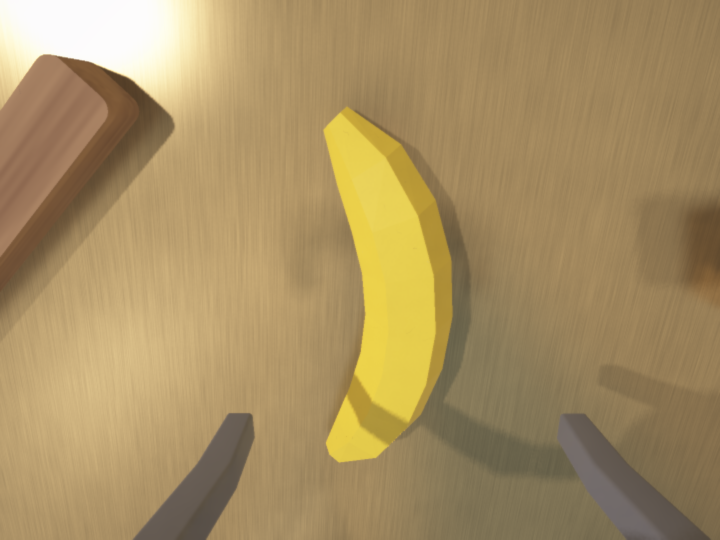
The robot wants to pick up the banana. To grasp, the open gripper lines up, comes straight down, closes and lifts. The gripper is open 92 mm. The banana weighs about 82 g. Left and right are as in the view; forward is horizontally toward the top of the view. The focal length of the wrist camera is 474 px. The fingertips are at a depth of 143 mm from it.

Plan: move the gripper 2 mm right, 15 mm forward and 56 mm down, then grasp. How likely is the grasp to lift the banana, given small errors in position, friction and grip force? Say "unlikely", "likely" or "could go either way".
likely

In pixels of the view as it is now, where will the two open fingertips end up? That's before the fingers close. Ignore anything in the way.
(287, 309) and (515, 309)

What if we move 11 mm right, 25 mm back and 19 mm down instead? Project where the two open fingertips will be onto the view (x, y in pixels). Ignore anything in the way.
(301, 452) and (559, 453)

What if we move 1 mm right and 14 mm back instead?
(258, 465) and (554, 466)

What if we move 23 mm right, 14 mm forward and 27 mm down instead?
(335, 344) and (603, 344)
